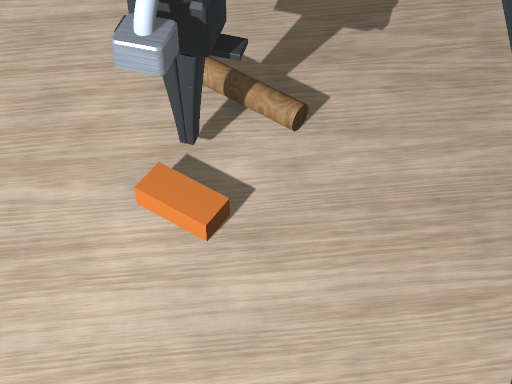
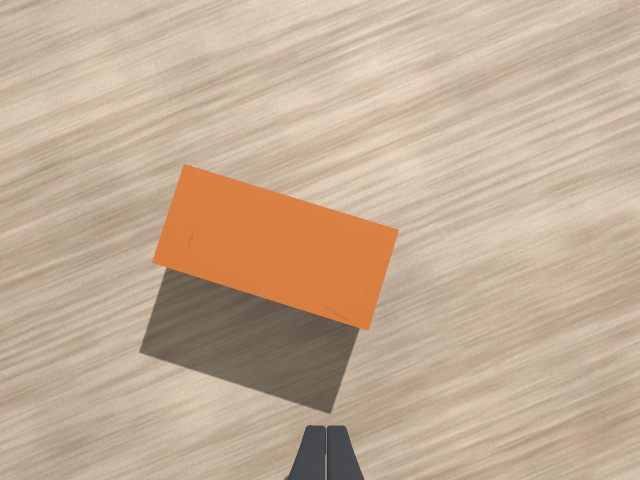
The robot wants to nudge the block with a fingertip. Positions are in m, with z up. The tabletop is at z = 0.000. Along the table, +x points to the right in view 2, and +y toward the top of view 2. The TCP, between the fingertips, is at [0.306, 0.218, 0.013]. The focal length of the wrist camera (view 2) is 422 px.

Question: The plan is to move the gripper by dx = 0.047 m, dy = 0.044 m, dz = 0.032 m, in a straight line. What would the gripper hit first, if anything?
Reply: Nothing

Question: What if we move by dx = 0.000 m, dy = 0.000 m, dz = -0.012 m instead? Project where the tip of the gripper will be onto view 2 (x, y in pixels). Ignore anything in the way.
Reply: [326, 430]

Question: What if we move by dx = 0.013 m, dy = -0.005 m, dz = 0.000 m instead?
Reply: [367, 463]

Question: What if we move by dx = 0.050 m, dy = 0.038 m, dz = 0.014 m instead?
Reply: [504, 332]

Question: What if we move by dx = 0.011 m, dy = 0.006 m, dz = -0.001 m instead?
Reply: [359, 424]
